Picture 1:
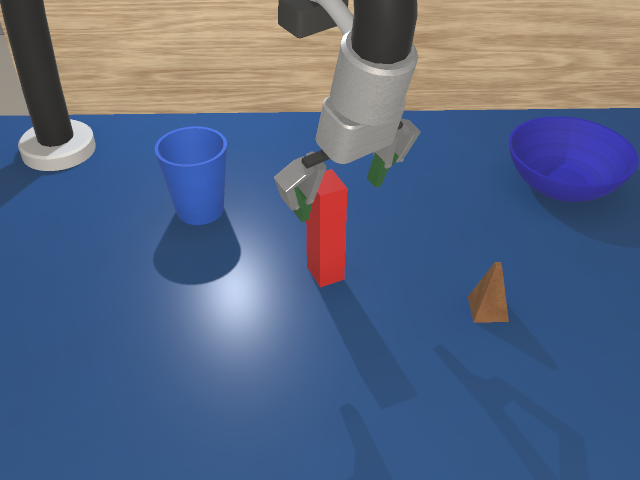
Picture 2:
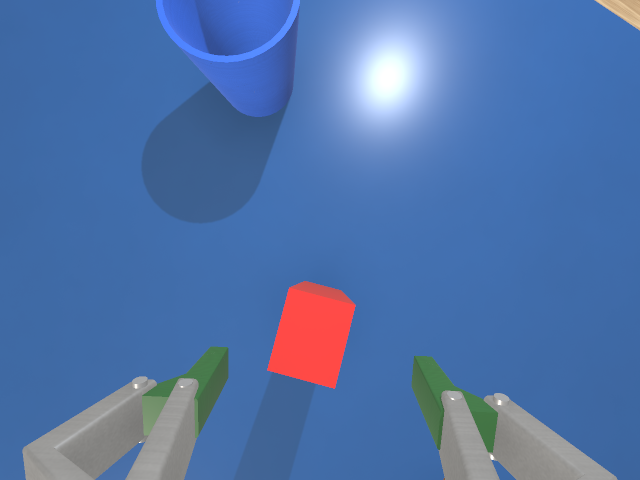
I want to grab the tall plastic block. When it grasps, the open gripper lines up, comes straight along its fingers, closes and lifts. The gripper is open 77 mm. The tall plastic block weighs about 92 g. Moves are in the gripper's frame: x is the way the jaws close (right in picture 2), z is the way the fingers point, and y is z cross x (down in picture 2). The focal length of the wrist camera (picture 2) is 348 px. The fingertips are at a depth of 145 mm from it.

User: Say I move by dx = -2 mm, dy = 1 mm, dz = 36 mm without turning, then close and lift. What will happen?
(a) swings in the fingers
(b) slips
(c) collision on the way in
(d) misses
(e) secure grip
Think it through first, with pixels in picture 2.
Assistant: Open fingertips: (243, 328) and (391, 335)
Their height above the table: 69 mm
Way in: clear.
The fingers overlap it by 48 mm from their tips.
Width at the pads: 30 mm
Once gripped, the pads press on it about 5° from head-on.
Weight: about 92 g
Center of mass: (315, 318)
The pads can hold that.
Answer: e

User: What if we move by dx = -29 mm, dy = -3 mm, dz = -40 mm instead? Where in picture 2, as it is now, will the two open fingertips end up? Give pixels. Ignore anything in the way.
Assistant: (98, 416) and (350, 428)

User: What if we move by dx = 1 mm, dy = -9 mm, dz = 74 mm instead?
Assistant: (264, 288) and (387, 293)

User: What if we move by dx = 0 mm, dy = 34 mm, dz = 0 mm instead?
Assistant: (228, 435) and (406, 443)

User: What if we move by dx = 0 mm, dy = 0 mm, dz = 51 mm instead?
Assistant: (253, 316) and (390, 322)
